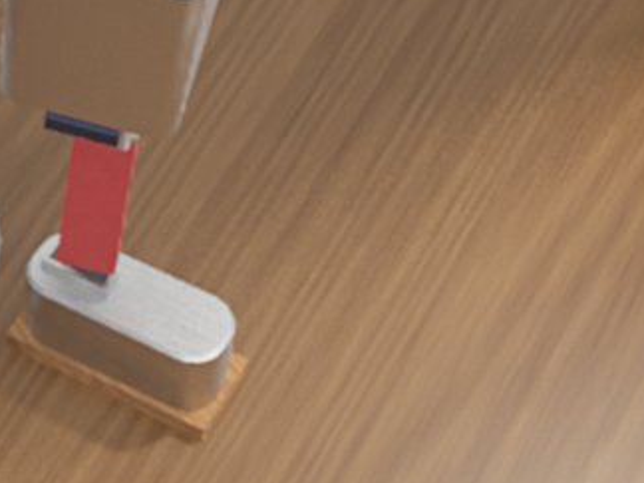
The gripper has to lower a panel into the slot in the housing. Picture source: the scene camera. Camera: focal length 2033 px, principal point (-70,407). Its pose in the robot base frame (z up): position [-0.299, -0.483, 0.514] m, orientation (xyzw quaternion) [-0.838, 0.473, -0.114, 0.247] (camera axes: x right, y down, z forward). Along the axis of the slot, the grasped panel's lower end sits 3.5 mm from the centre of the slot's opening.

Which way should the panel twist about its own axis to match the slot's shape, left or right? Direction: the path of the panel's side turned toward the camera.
left
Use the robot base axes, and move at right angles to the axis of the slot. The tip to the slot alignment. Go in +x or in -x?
+x
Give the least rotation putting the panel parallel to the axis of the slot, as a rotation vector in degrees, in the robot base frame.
[5, -22, 0]
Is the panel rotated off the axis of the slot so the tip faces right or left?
left
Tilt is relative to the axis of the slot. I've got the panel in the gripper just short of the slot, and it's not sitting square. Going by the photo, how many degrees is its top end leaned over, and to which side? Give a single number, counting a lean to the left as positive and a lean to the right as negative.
-5.5°
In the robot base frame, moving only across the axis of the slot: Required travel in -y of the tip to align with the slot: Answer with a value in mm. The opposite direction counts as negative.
-2.8
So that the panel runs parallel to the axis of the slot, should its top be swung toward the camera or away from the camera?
toward
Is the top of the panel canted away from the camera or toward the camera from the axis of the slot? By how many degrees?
away, 21.7°
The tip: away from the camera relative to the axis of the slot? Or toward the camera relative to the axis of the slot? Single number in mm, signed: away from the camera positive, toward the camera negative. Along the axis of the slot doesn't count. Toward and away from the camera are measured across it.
-2.9
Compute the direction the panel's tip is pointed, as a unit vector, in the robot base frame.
[-0.37, -0.09, -0.92]
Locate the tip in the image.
(86,265)
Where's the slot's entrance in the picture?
(80,263)
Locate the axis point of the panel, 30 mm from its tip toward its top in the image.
(100,173)
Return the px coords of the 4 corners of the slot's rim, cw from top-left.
(57,243), (113,269), (104,283), (48,257)
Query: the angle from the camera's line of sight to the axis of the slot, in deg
35.5°
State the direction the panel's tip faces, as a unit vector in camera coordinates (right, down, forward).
[-0.08, 0.79, 0.60]
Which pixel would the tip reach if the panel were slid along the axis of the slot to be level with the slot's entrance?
(86,272)
